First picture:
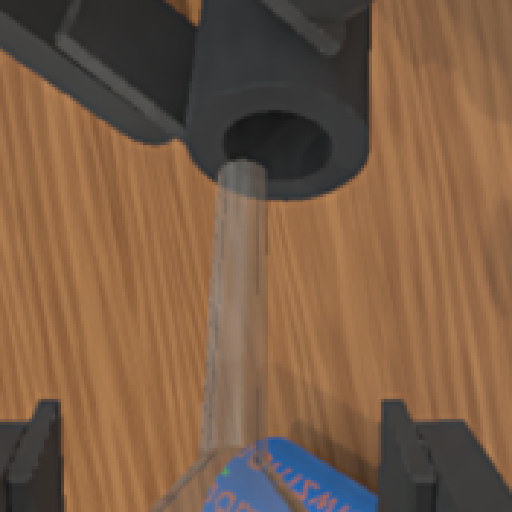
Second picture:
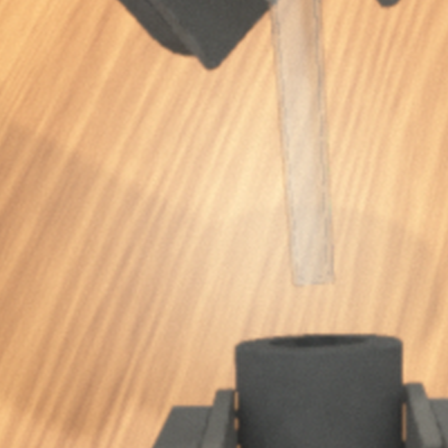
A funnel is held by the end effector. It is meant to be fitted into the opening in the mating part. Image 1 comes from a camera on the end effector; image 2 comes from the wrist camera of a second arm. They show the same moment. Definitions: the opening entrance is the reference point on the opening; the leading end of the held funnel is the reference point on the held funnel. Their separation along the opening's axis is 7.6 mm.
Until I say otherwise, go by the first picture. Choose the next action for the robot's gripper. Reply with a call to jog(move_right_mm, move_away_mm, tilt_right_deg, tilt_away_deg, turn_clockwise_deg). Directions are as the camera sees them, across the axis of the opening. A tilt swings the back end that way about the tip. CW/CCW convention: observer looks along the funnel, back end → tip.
jog(3.7, 3.6, -2, 0, 0)
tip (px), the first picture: [242, 175]
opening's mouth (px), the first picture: [277, 146]
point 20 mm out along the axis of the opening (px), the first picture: [268, 288]
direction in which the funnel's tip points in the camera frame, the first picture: [0.04, -0.84, 0.54]
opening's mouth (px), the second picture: [318, 341]
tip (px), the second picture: [313, 284]
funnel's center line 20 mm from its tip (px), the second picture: [303, 122]
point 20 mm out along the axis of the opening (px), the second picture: [313, 184]
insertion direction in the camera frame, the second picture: [0.03, 1.00, 0.08]
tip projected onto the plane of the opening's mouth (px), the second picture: [315, 345]
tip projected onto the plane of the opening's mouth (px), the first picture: [247, 124]
